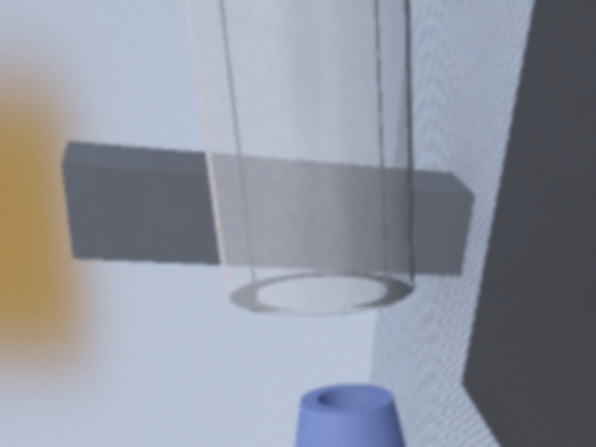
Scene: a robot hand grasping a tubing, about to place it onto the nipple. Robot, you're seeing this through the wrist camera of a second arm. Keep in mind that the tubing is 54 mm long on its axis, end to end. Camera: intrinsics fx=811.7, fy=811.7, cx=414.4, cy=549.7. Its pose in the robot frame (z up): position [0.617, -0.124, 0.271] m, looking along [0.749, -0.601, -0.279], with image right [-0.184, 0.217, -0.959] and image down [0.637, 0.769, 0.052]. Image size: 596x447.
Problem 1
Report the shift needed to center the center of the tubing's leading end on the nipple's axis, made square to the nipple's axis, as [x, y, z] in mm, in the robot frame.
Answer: [-0.3, 0.1, -1.7]

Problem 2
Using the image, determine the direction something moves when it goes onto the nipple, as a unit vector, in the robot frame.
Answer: [0.92, 0.39, -0.11]

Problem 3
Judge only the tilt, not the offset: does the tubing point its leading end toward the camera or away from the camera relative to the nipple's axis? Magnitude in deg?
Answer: 2° away

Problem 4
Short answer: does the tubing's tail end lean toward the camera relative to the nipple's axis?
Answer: yes

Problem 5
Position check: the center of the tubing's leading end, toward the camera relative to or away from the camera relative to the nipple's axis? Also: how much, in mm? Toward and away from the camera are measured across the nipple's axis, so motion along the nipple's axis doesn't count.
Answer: 0 mm

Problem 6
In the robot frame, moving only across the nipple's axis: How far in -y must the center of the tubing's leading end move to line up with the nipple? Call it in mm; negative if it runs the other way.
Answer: 0

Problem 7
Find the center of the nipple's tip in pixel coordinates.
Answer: [347, 397]

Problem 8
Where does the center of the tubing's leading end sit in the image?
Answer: [321, 291]

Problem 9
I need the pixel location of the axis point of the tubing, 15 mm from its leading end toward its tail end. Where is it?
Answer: [307, 101]

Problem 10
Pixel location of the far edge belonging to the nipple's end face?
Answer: [345, 383]

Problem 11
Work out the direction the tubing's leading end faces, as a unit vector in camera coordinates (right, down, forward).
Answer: [0.02, 0.85, 0.52]

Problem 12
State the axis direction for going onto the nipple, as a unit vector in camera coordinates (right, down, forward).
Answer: [0.02, 0.87, 0.48]

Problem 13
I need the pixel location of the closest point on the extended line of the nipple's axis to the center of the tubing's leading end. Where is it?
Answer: [340, 291]

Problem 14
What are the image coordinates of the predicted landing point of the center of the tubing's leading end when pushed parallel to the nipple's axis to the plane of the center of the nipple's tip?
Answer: [329, 399]
